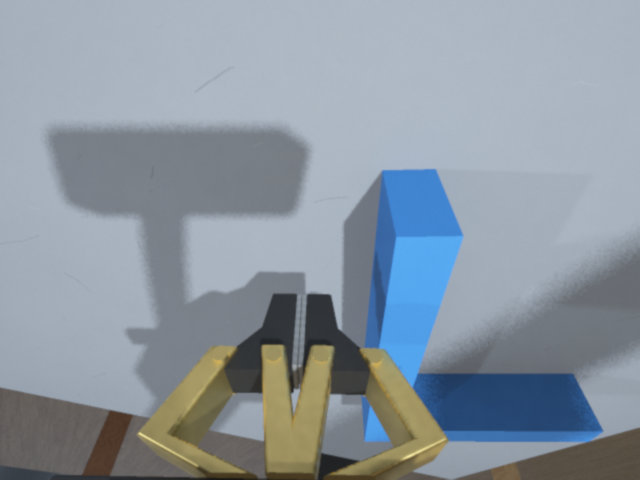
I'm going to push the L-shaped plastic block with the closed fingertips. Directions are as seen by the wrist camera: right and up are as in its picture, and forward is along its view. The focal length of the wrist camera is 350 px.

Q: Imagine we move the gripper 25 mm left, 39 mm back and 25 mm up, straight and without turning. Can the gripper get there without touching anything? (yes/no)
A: yes

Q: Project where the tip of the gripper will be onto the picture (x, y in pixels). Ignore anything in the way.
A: [190, 233]

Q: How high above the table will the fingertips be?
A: 39 mm

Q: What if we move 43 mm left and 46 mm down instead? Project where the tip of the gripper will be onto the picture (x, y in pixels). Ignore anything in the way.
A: [178, 438]

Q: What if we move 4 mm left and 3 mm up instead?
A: [292, 298]

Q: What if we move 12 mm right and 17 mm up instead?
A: [336, 259]

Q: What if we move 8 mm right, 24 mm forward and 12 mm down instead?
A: [323, 324]

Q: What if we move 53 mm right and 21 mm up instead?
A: [452, 246]

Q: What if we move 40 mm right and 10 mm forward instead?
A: [408, 302]
